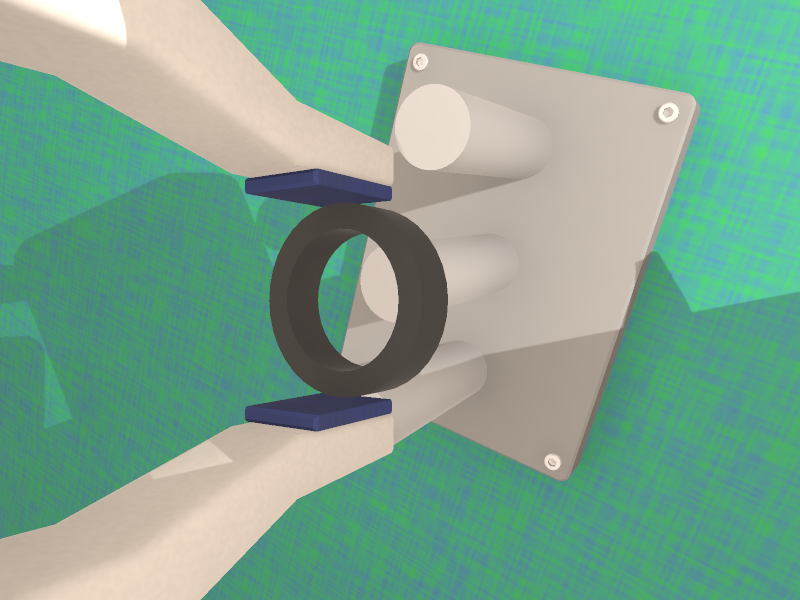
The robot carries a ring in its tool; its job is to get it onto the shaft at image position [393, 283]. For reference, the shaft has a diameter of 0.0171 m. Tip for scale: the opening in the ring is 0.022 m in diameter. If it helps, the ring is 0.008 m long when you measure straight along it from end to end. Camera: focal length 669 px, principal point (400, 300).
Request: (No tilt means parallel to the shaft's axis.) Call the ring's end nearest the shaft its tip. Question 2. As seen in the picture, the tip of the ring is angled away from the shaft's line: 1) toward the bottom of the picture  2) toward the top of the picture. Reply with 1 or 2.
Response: 1
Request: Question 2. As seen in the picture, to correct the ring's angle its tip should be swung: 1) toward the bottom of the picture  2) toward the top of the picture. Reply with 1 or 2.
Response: 2
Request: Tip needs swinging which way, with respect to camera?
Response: Away from the camera.
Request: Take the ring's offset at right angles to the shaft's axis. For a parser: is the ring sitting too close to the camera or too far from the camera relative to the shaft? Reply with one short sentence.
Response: It is too close to the camera.
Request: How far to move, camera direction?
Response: 13.8 mm away from the camera.
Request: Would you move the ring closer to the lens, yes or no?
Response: No
